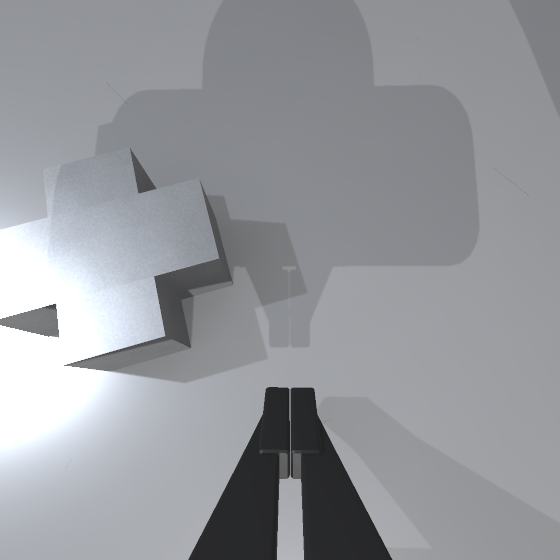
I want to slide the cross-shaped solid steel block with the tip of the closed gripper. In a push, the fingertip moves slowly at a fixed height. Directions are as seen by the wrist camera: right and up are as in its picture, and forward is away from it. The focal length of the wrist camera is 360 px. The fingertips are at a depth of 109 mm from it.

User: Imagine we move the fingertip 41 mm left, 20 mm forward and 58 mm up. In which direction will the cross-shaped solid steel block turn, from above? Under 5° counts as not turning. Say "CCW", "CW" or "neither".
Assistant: CCW
